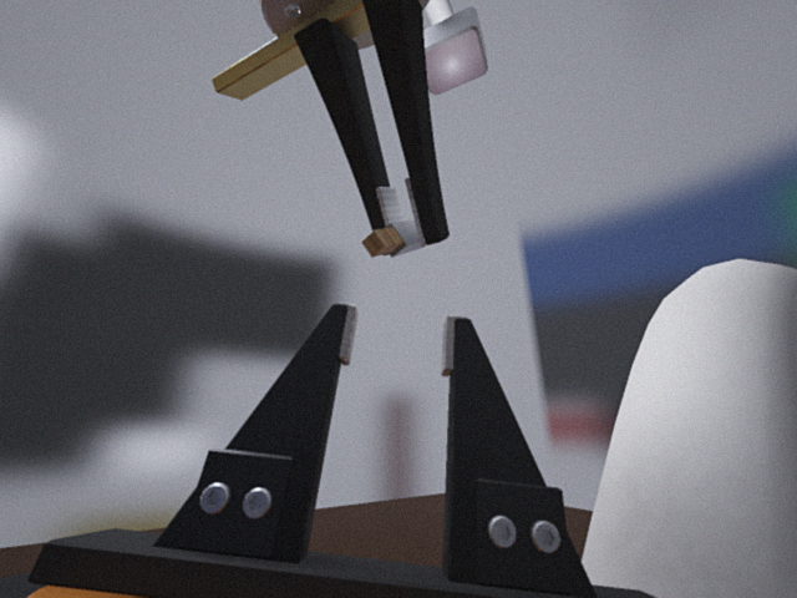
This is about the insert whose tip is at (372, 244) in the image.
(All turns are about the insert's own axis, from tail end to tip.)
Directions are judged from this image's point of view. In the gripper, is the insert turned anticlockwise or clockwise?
anticlockwise
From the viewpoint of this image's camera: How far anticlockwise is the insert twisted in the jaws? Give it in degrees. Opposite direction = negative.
22.5
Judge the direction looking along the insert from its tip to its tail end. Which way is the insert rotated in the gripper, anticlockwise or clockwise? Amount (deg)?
22.5° anticlockwise
